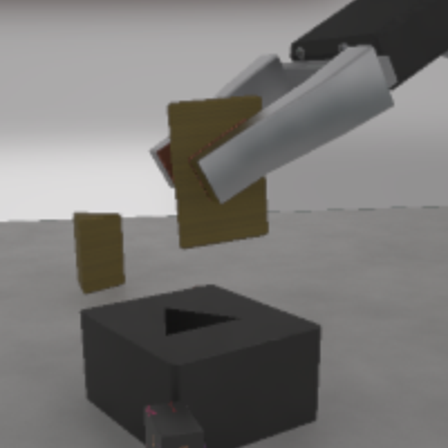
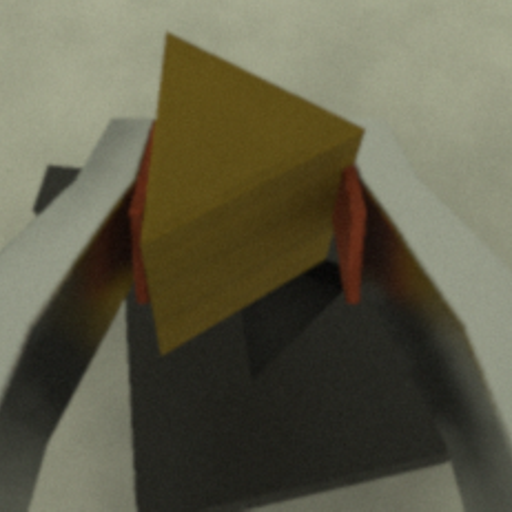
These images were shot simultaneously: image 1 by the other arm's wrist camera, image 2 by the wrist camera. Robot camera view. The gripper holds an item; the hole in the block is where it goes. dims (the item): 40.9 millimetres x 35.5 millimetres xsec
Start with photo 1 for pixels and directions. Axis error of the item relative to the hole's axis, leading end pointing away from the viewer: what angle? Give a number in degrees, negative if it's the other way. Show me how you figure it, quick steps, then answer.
If it were straight, the item would be seen about 78° from end-on
It's seen about 79° from end-on
Its rear end leans 79 - 78 = 1° away from the viewer, so its leading end points toward the viewer
So: -1

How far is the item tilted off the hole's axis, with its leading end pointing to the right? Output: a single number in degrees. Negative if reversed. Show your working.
Leading end at (213, 239)
50 mm back along its center line: (204, 118)
If it were straight, that would be at (213, 117)
The difference has a component of 8.4 px to the left
At about 2.46 px/mm, that's 8.4 / 2.46 = 3.4 mm
Its rear end leans asin(3.4 / 50) = 4° that way, so its leading end points to the right
So: 4

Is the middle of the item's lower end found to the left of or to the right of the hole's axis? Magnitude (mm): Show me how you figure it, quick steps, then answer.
Leading end at (213, 239), hole at (190, 320)
Gap along the axis ≈ 40.3 mm
Pushed straight in, it lands at (214, 327)
Its miss has a component of 23.7 px to the right
Scale that way ≈ 2.19 px/mm
Offset = 23.7 / 2.19 = 10.8 mm
So: Right, 10.8 mm

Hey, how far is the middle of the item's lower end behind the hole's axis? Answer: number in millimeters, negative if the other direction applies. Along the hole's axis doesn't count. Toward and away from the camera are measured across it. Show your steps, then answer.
Photo 1: leading end at (213, 239), hole at (190, 320)
Photo 2: leading end at (222, 258), hole at (280, 288)
Let g be the gap along the axis, d the offset away from photo 1's camera, and s the offset to the right in photo 1
s ≈ 10.8 mm
In photo 1 it looks 34.6 mm out along the axis: 0.95 g + 0.32 d - 0.01 s = 34.6
In photo 2 it looks -13.9 mm across the axis (right is positive): 0.96 d - 0.27 s = -13.9
Solving: g = 40.4 mm, d = -11.4 mm
So: -11.4

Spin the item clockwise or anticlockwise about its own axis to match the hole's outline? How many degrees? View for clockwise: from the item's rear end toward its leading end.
Anticlockwise, 10°

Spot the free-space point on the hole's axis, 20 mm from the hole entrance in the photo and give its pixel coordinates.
(189, 278)

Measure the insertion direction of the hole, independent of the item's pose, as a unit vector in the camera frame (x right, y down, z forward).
[0.01, 0.94, 0.34]

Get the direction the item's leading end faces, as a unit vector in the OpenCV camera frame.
[0.08, 0.94, 0.32]

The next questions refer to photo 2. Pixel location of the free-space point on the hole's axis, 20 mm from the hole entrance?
(283, 264)

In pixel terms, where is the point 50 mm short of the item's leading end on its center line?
(225, 144)

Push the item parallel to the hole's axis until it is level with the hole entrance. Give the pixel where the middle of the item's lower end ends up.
(227, 309)

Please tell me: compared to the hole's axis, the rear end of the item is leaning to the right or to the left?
Right

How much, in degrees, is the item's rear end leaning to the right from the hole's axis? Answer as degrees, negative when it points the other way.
2

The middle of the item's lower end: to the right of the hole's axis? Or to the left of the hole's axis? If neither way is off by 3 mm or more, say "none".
Left

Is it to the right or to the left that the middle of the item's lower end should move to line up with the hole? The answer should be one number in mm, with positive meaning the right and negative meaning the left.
14.8

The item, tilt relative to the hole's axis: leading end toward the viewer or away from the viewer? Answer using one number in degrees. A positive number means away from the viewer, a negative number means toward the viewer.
-3

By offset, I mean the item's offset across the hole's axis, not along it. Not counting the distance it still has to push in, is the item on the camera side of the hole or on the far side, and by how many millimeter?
On the camera side, 5.5 mm.
